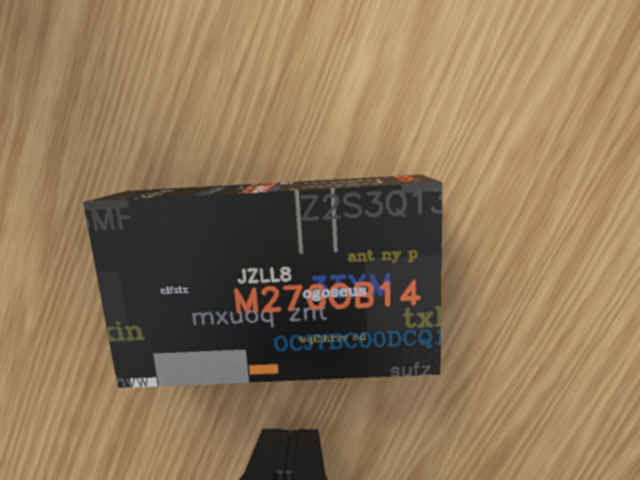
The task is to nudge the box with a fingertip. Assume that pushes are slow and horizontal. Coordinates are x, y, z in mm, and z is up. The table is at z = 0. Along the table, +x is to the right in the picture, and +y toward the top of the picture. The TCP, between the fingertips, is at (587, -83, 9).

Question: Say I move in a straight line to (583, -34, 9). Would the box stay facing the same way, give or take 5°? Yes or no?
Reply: Yes

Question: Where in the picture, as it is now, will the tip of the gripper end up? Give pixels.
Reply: (273, 294)

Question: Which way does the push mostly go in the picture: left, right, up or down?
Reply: up

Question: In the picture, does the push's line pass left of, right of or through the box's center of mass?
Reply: Through it
